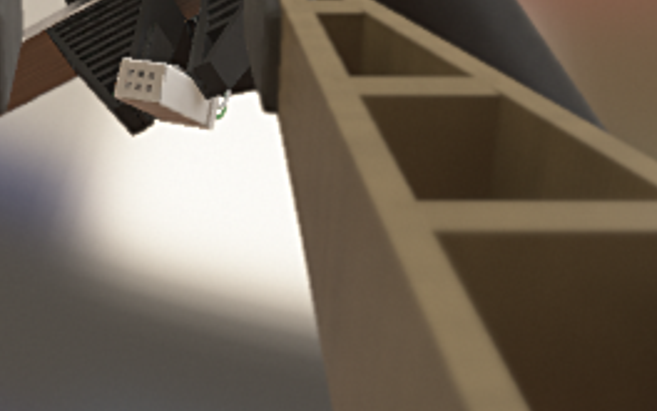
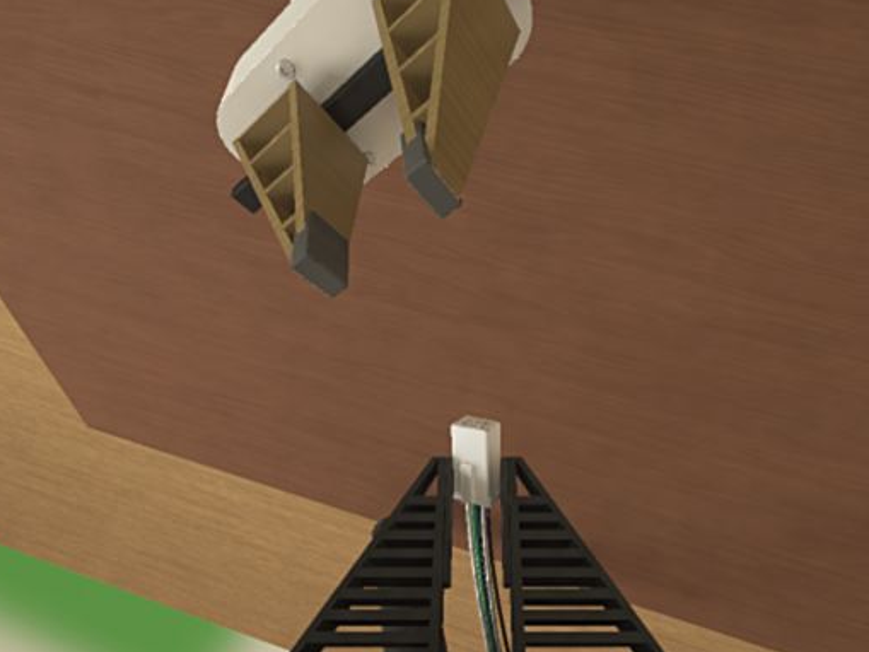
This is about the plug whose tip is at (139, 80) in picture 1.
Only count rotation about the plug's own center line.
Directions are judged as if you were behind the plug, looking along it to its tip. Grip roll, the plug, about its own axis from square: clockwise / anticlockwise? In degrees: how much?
anticlockwise, 31 degrees
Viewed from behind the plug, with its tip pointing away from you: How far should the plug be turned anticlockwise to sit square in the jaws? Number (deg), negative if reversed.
-31
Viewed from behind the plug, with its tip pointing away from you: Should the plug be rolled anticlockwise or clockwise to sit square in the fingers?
clockwise
